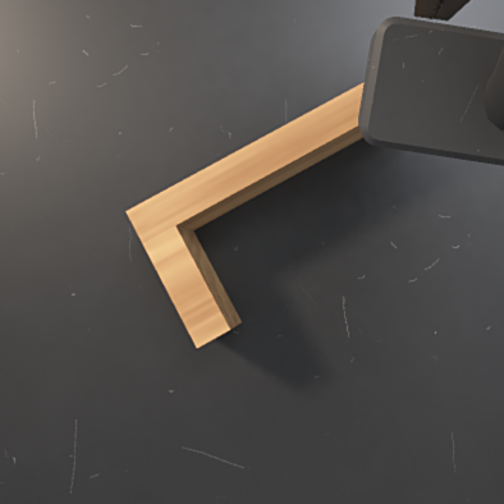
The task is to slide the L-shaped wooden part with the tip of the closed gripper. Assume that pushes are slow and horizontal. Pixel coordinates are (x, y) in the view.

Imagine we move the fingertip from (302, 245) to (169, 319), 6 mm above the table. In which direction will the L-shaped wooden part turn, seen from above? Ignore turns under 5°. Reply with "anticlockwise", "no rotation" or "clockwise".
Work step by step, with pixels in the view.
In the view, it goes mostly left.
The center of mass is at (262, 187).
The push's line passes below the center of mass.
Pushing left, below the center of mass, turns it clockwise.
Answer: clockwise
